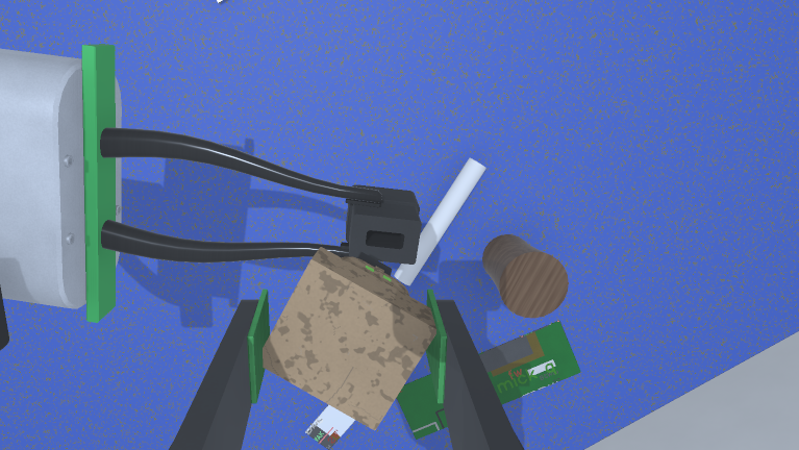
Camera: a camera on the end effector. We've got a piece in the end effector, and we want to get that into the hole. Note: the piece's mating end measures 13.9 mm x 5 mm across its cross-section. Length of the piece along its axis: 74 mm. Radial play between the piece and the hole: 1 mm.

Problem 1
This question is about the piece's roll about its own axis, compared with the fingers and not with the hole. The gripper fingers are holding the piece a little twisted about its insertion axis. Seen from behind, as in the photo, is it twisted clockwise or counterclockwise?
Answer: Clockwise

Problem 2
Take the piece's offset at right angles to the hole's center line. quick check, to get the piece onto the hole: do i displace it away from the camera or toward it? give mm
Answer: toward the camera, 1.2 mm

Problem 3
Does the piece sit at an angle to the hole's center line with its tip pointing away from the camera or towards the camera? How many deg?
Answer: 6.5° away

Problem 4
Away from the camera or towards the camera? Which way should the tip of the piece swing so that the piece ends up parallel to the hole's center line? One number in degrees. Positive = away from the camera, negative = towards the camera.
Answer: -6.5

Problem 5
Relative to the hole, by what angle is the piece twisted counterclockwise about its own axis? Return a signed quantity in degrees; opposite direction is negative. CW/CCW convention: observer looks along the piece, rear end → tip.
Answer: -21.2

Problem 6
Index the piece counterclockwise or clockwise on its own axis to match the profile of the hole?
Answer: counterclockwise

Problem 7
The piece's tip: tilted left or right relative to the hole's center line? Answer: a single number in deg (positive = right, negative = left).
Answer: 7.4

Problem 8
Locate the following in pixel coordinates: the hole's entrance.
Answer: (385, 239)

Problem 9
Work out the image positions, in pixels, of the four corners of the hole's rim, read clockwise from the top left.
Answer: (367, 229), (405, 234), (402, 249), (365, 245)

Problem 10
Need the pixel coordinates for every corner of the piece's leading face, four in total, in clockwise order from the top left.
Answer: (361, 251), (391, 268), (385, 278), (355, 261)

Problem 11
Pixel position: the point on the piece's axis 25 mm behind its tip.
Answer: (365, 286)

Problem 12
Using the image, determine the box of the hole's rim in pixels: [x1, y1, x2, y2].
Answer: [365, 229, 405, 249]

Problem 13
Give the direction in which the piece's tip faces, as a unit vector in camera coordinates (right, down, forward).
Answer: [0.14, -0.21, 0.97]

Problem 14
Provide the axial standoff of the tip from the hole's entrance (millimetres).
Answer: 22.8

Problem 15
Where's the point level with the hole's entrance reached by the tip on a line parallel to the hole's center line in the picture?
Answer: (371, 244)

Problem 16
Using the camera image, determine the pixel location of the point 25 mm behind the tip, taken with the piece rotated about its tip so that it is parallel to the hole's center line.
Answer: (376, 293)
